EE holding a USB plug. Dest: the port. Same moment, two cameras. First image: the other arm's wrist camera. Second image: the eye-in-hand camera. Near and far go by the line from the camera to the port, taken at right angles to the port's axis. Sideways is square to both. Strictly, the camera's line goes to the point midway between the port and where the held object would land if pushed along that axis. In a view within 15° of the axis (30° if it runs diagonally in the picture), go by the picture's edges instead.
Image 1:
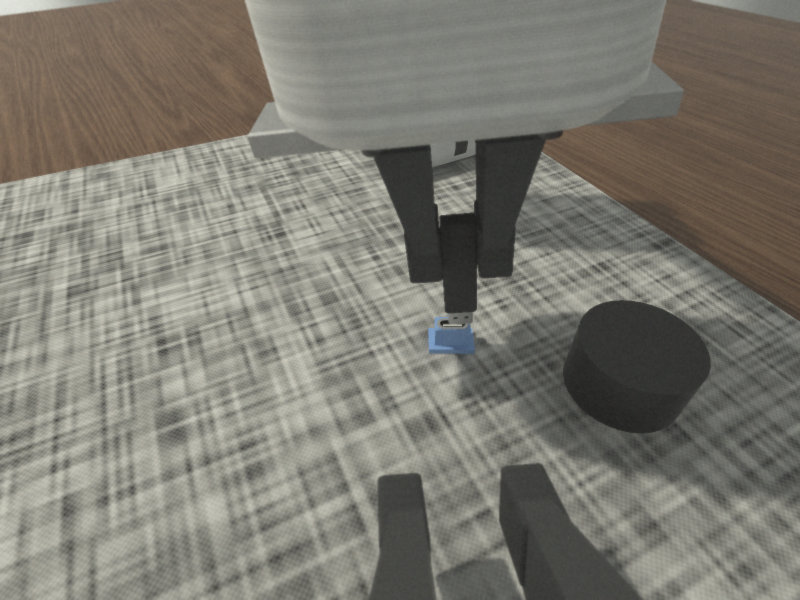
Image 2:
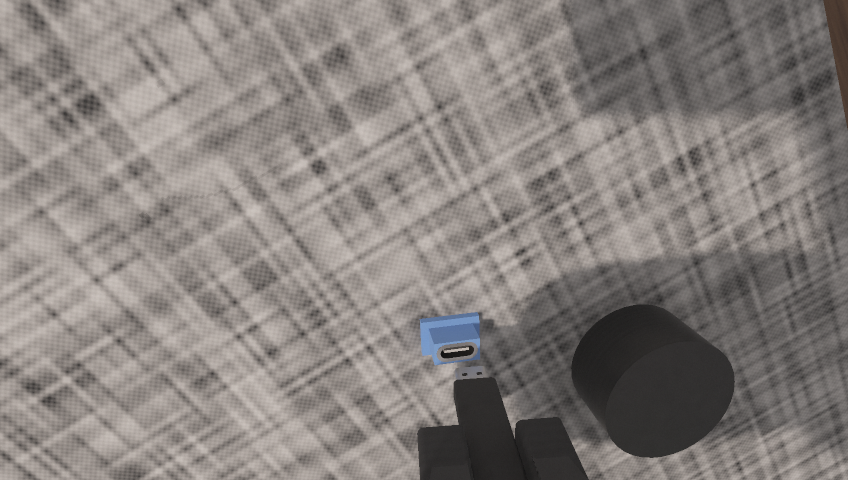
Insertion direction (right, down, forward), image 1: [0.01, 0.72, 0.70]
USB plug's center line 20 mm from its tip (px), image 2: (483, 424)
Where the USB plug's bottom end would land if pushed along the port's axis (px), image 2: (466, 360)
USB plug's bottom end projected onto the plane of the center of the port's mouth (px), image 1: (459, 330)
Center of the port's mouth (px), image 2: (457, 351)
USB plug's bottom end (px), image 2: (470, 370)
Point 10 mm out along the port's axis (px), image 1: (454, 303)
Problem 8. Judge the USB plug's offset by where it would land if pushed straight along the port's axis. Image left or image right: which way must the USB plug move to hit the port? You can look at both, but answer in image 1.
Image left
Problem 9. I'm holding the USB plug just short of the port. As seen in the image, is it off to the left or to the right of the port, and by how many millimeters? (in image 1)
To the right, 2.7 mm
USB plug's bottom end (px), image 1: (460, 321)
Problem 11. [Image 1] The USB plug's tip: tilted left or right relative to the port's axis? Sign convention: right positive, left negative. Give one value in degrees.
6
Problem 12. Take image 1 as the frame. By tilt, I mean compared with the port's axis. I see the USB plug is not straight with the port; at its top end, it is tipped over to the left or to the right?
It is tipped to the left.
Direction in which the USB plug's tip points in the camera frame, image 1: [0.11, 0.72, 0.69]
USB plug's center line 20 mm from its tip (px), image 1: (459, 277)
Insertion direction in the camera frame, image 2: [-0.16, -0.34, 0.93]
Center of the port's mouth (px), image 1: (452, 323)
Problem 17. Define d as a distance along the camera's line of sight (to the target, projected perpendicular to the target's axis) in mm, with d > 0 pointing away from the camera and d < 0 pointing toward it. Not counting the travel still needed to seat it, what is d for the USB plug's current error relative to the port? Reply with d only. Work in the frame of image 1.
-2.7
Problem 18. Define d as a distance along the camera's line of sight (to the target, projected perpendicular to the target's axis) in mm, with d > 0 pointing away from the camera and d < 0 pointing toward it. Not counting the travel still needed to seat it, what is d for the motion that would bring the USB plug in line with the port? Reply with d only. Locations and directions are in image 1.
2.7
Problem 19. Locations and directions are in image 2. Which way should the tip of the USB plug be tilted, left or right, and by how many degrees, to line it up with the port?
Left, 6 degrees
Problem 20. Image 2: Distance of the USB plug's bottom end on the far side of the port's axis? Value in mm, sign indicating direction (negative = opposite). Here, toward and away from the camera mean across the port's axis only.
3.7
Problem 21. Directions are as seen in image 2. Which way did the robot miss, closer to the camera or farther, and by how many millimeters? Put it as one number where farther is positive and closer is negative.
+3.7 mm
